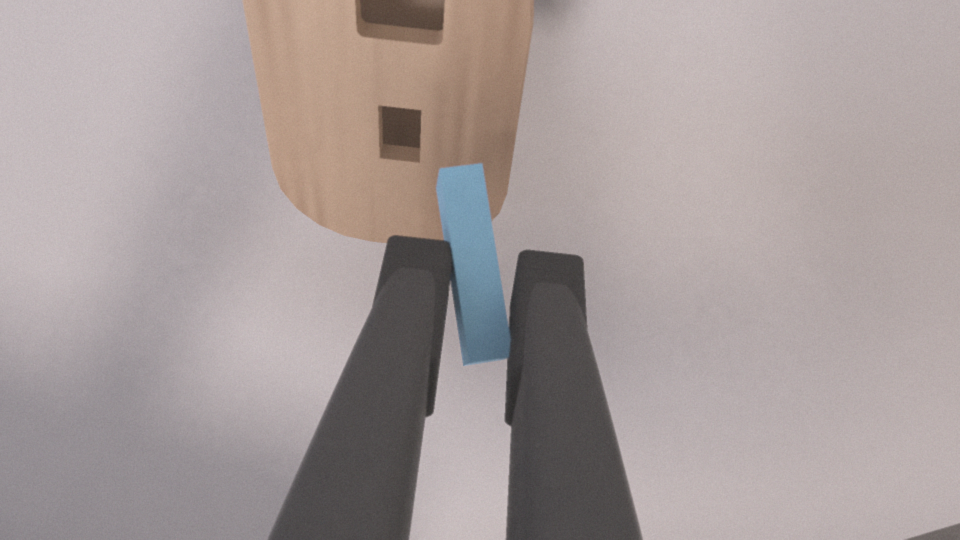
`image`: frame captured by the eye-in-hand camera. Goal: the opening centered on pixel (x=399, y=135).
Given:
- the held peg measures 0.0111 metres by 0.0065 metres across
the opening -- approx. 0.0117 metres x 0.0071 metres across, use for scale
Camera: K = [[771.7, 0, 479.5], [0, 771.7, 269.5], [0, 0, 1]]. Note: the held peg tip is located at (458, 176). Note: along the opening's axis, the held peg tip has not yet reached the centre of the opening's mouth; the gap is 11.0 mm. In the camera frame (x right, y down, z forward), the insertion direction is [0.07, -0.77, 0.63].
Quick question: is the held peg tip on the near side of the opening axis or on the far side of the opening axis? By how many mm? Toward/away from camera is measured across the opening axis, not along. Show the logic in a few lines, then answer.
Tip at (458, 176), opening at (399, 135)
Gap along the axis ≈ 11.0 mm
Pushed straight in, it lands at (464, 130)
Its miss has a component of 16.8 px to the near side
Scale that way ≈ 4.55 px/mm
Offset = 16.8 / 4.55 = 3.7 mm
Answer: 3.7 mm to the near side
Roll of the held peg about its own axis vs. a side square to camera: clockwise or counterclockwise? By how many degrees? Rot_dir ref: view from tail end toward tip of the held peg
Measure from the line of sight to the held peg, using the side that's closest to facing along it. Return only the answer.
7° clockwise
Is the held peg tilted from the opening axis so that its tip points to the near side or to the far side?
Near side
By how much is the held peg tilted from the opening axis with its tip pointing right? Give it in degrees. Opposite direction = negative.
-18
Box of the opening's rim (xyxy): [378, 105, 421, 162]
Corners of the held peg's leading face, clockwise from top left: (439, 168), (482, 163), (475, 183), (436, 188)
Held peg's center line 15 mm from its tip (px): (472, 269)
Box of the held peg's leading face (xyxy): [436, 163, 482, 188]
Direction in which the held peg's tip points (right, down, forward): [-0.15, -0.98, 0.14]
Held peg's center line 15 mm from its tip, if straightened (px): (448, 248)
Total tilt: 33°
